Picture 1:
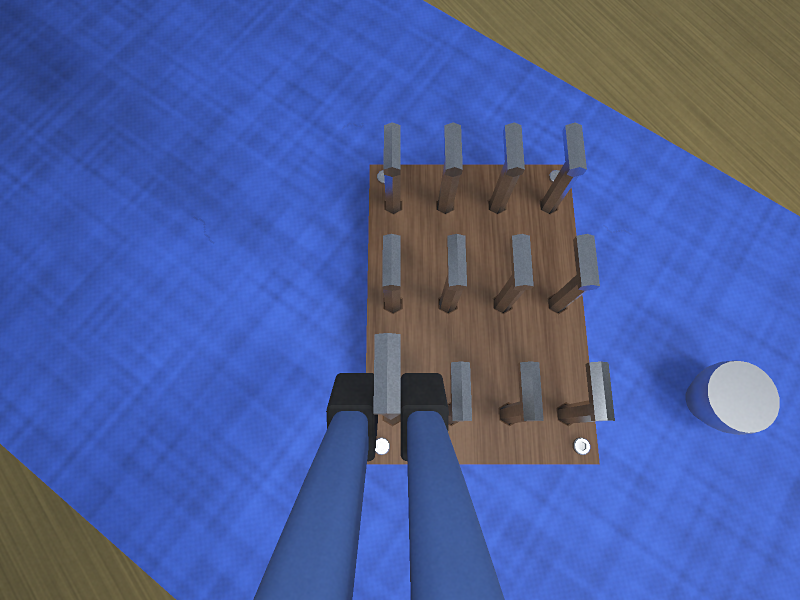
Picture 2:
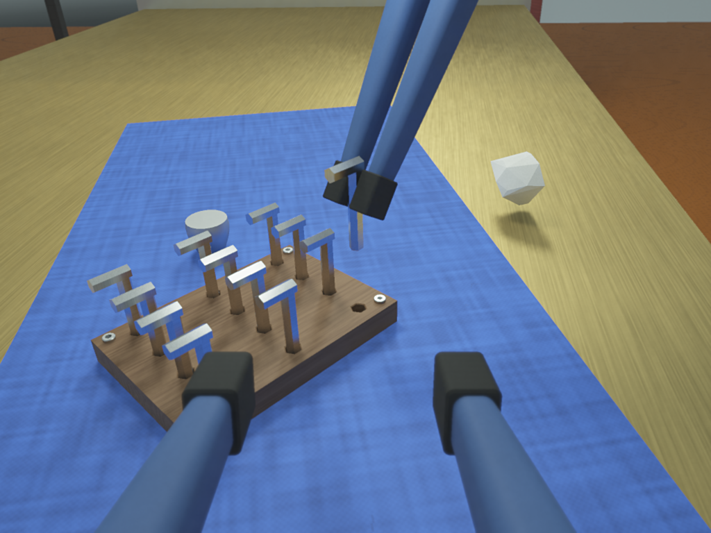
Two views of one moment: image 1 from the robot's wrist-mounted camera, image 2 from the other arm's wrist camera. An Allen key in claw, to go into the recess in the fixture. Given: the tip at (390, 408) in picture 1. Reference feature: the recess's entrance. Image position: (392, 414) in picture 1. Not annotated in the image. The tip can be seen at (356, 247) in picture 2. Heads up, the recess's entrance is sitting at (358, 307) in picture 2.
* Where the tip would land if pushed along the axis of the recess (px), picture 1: (392, 413)
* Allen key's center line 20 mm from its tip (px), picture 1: (389, 403)

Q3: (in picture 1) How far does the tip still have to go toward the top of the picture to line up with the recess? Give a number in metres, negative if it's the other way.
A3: 0.000

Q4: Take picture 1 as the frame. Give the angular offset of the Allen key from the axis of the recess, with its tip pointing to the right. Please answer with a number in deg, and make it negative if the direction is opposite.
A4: 0

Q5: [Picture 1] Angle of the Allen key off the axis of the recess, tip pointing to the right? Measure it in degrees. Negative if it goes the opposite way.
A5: 0
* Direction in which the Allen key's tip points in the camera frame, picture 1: [0.00, 0.27, 0.96]
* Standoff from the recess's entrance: 0.030 m
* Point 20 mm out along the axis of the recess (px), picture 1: (391, 411)

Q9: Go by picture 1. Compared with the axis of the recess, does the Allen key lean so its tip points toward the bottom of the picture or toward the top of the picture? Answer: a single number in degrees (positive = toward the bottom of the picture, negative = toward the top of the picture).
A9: 0
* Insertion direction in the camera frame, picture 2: [0.03, 0.85, 0.53]
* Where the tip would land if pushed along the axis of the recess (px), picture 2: (358, 307)
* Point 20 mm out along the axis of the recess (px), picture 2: (357, 268)
